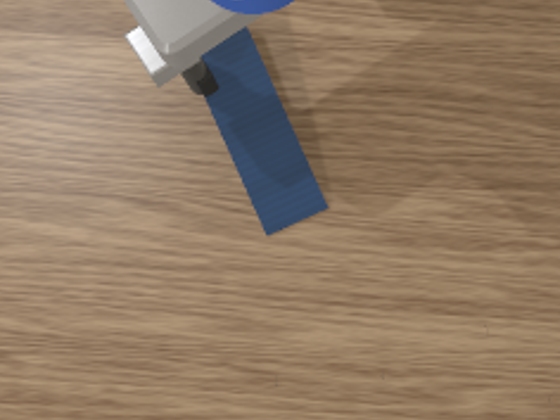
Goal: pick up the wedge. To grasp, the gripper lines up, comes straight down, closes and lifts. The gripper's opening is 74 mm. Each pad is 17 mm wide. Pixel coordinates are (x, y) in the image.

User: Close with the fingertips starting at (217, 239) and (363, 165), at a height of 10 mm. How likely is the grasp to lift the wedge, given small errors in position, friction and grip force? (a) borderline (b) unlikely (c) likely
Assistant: b
